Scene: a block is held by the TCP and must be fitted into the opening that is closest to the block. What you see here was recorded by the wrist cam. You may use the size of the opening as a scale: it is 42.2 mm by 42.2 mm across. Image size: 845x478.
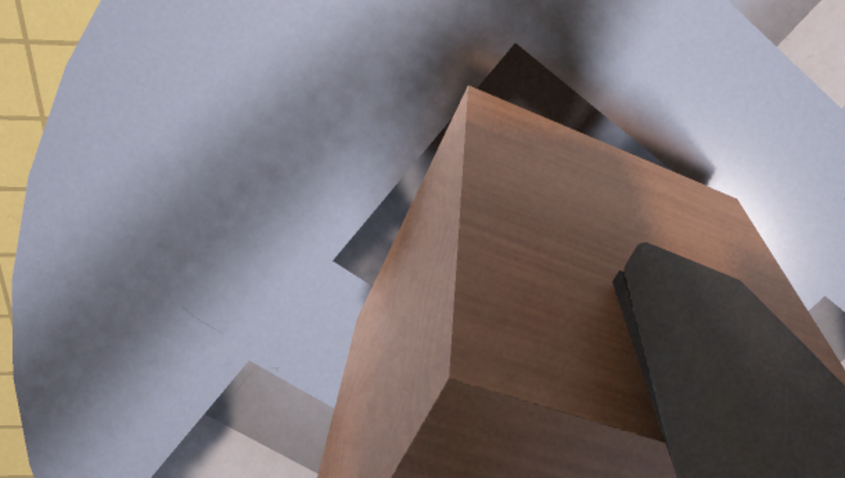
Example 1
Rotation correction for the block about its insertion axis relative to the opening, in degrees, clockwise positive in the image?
+14.6

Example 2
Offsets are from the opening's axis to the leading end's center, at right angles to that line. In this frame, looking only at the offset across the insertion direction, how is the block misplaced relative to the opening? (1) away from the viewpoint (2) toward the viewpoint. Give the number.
1

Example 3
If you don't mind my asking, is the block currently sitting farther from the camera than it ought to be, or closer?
farther

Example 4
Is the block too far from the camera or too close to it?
Too far from the camera, by 1.7 mm.

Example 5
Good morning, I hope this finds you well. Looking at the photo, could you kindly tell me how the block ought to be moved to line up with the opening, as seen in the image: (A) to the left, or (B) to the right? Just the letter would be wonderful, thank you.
A

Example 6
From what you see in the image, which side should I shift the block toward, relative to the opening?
The left

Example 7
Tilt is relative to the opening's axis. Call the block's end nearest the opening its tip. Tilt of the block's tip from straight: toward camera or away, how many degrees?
Toward, 6.5°

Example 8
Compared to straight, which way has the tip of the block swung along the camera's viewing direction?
Toward the camera

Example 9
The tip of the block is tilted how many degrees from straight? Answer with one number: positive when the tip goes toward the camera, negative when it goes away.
+6.5°
